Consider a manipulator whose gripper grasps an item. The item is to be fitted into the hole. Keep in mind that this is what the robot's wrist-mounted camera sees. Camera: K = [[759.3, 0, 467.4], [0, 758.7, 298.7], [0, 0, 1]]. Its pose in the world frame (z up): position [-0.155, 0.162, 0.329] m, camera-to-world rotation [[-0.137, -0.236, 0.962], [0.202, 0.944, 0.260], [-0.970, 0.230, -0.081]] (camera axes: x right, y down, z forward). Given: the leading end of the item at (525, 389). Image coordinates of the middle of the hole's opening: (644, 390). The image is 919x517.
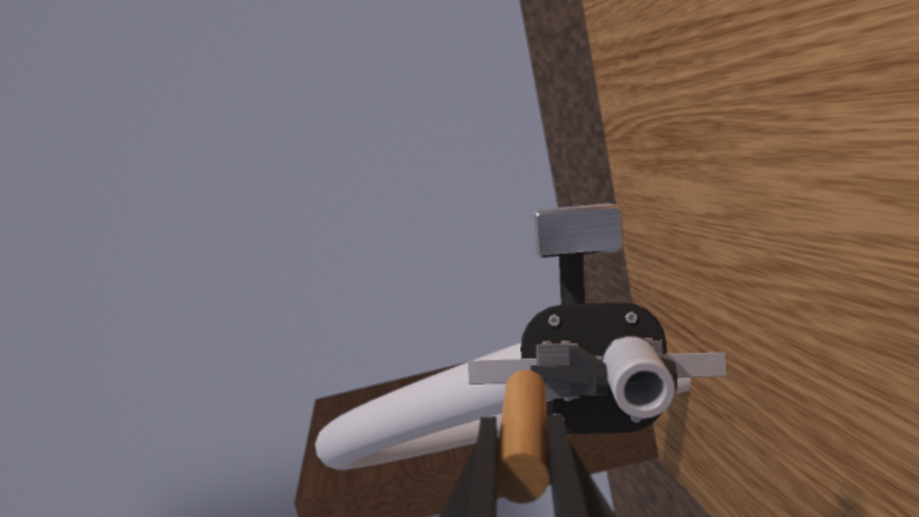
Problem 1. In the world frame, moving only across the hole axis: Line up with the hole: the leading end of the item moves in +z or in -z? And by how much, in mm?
-z, 31 mm
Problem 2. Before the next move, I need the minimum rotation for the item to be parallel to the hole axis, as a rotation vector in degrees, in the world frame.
[0, -2, -1]
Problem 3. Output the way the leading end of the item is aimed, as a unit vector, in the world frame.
[0.97, 0.07, -0.21]
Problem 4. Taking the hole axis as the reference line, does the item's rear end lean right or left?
Left
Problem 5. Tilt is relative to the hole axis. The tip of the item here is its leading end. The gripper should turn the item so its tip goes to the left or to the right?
So the tip goes to the left.
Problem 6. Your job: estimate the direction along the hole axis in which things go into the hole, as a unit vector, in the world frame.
[0.98, 0.05, -0.18]
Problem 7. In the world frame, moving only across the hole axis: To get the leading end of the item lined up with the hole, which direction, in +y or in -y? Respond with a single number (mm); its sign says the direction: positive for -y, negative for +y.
-8
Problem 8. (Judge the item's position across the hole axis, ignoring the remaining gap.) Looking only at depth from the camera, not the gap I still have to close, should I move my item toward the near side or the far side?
Toward the far side.
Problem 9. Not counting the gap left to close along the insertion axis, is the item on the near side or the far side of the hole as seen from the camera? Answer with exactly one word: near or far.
near
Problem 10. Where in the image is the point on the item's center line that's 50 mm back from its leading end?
(521, 468)
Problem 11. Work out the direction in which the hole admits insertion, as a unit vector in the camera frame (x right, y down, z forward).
[0.05, -0.22, 0.97]
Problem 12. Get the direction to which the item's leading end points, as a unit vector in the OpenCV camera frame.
[0.09, -0.21, 0.97]
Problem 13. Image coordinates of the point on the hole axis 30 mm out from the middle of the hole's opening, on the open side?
(667, 433)
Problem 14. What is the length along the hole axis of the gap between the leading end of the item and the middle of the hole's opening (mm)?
5 mm
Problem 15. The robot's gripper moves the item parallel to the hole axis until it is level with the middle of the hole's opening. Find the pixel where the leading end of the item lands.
(525, 383)
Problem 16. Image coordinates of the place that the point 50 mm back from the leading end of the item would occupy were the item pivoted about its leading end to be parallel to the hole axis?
(531, 471)
